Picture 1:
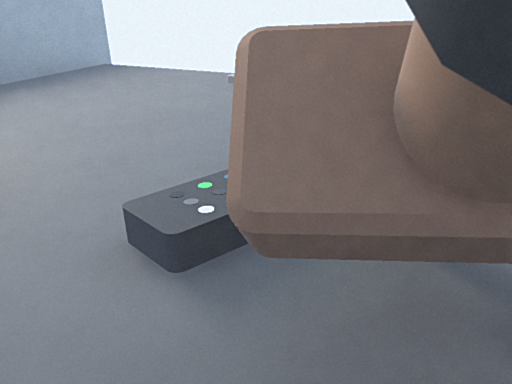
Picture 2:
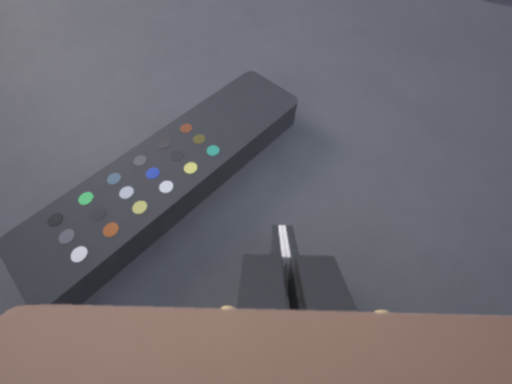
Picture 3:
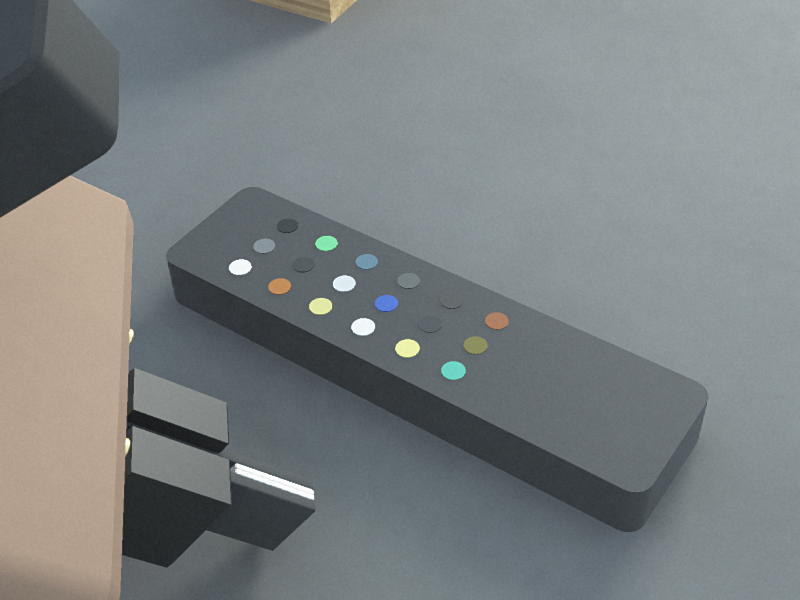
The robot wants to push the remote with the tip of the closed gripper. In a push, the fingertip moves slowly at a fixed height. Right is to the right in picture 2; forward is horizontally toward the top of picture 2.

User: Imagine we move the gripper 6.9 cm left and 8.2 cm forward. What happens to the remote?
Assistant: It slides, and turns counterclockwise by about 25° (seen from above).
